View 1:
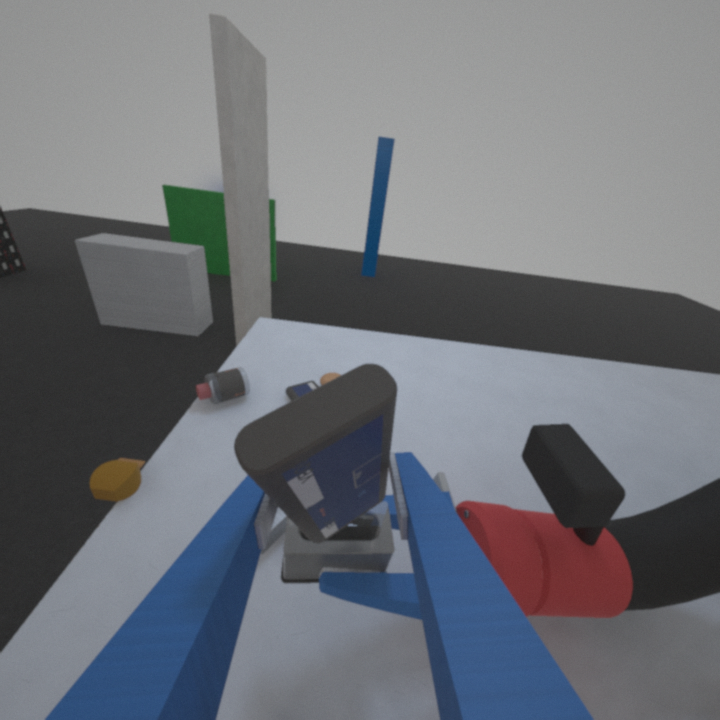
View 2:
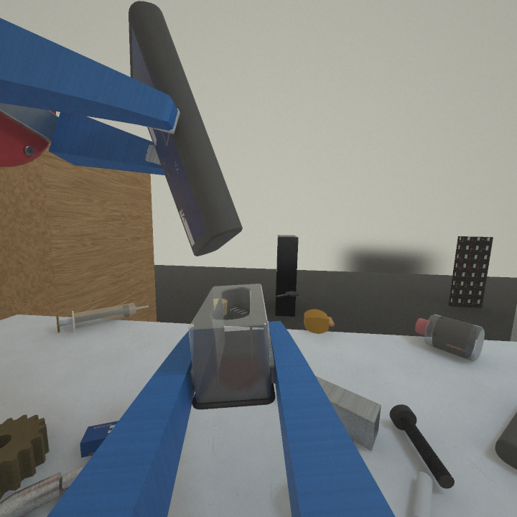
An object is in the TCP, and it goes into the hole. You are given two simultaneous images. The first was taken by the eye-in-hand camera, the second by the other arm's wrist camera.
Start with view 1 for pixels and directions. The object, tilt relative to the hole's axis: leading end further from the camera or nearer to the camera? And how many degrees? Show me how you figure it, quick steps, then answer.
Leading end at [346, 508]
50 mm back along its center line: [337, 475]
If it were straight, that would be at [359, 440]
The difference has a component of 34.3 px nearer to the camera
At about 2.11 px/mm, that's 34.3 / 2.11 = 16.3 mm
Its back end leans asin(16.3 / 50) = 19° that way, so its leading end points further from the camera
=> further, 19 degrees
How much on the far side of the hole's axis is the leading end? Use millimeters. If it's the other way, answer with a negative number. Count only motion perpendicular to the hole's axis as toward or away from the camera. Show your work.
View 1: leading end at [346, 508], hole at [339, 525]
View 2: leading end at [216, 245], hole at [233, 300]
Let g be the gap along the axis, d the offset away from view 1's camera, and s the offset to the right in view 1
s ≈ 1.5 mm
In view 1 it looks 7.8 mm out along the axis: 0.47 g + 0.88 d - 0.01 s = 7.8
In view 2 it looks 26.2 mm out along the axis: 0.95 g - 0.09 d - 0.3 s = 26.2
Solving: g = 27.5 mm, d = -5.8 mm
=> -5.8
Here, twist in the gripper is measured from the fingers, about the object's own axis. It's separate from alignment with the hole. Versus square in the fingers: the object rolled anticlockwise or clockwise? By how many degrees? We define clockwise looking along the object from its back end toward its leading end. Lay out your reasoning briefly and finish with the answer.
Across its leading end, its midline runs from [308, 533] to [380, 485]
Square in the fingers, that would run from [304, 511] to [387, 505]
So it's rolled about 29° anticlockwise
=> anticlockwise, 29 degrees
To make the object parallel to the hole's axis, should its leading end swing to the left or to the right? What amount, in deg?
left, 7 degrees
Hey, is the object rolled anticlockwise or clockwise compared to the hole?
anticlockwise
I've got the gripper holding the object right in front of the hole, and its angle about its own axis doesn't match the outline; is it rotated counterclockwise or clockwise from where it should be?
It's rotated 29° counterclockwise from where it should be.
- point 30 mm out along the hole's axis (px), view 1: [345, 494]
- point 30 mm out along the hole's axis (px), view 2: [229, 238]
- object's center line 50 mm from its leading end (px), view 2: [180, 146]
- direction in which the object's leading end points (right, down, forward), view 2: [0.35, 0.94, -0.03]
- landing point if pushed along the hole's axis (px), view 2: [220, 301]
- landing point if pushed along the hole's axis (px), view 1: [340, 536]
